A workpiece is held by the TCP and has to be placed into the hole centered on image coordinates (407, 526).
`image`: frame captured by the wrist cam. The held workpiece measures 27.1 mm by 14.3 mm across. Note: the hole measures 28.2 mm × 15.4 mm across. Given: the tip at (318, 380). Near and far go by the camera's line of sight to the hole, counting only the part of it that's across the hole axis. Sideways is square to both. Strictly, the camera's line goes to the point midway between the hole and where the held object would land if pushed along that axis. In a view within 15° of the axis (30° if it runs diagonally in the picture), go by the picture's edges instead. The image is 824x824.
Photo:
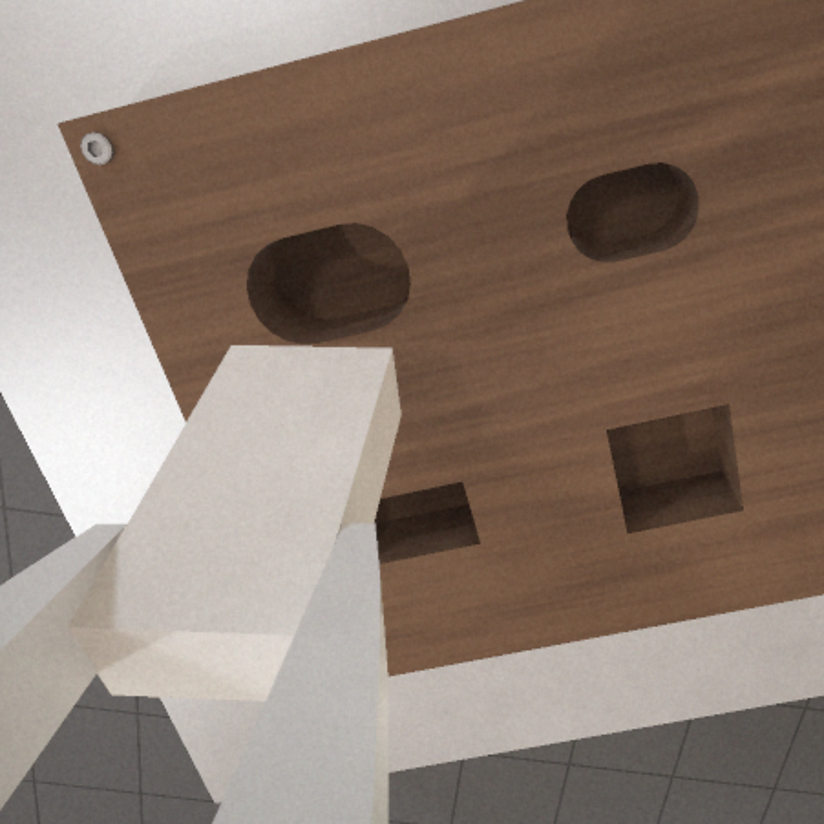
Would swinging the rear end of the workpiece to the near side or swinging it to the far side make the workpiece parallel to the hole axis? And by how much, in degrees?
17° to the near side

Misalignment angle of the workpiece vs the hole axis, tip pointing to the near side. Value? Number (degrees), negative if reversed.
+17

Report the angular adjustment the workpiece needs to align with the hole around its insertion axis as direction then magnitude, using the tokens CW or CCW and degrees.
CCW 13

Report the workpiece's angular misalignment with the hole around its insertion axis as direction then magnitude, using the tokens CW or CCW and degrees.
CW 13

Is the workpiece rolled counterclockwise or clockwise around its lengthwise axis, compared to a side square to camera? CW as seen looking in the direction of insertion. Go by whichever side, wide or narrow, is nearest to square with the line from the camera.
counterclockwise

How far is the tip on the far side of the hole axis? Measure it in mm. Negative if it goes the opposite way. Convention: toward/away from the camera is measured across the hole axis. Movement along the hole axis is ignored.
-31.0

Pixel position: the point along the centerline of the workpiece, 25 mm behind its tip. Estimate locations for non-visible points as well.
(277, 484)

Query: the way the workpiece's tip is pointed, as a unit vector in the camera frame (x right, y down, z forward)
[0.05, -0.64, 0.77]

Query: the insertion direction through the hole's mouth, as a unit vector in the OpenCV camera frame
[0.00, -0.37, 0.93]

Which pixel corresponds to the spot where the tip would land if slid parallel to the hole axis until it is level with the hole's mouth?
(339, 351)
